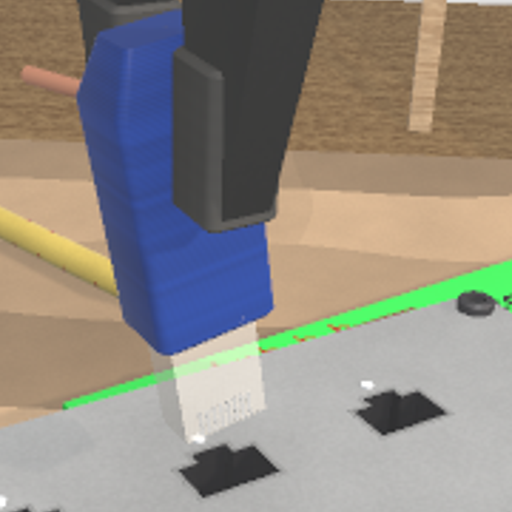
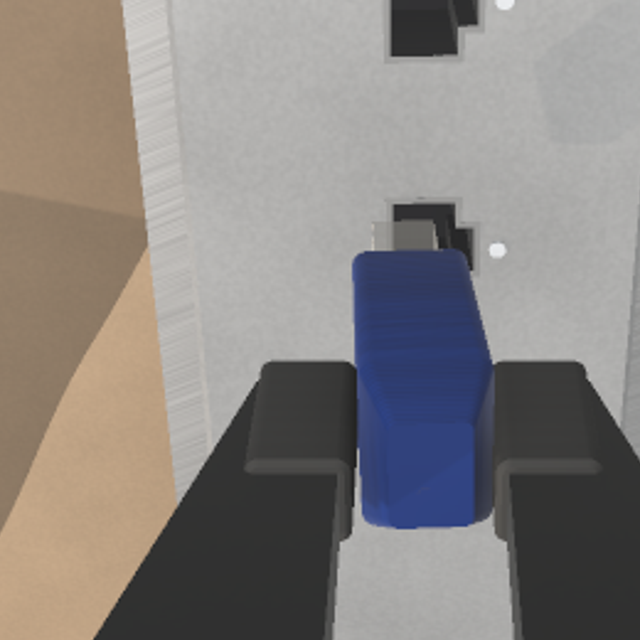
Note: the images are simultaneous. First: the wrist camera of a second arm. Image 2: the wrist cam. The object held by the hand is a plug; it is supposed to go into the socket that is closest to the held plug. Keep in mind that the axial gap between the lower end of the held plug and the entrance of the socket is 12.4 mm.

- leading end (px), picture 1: (214, 414)
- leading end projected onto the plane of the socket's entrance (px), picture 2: (398, 219)
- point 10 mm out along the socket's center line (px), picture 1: (230, 410)
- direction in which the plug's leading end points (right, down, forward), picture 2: [-0.06, -0.42, 0.91]
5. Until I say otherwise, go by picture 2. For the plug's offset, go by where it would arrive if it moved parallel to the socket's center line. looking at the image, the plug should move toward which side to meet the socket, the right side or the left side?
the right side
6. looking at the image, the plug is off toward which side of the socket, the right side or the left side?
the left side
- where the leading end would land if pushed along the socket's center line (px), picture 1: (213, 491)
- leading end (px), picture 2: (403, 270)
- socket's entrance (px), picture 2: (424, 250)
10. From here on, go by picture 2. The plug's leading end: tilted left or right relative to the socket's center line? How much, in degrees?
left, 1.0°
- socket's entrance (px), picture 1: (229, 470)
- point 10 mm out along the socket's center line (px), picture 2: (428, 292)
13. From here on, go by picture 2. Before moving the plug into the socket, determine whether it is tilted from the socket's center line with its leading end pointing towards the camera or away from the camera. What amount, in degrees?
away, 8.5°
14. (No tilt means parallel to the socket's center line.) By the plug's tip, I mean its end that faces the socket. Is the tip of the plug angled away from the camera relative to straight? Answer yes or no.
yes
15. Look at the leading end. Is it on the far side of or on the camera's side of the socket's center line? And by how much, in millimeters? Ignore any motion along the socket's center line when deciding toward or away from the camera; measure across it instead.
camera's side, 4.4 mm
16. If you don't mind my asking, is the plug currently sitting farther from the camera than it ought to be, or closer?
closer
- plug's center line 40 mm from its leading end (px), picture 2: (424, 428)
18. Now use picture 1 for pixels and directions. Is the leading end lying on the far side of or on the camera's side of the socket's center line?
camera's side
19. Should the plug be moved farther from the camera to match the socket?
Yes
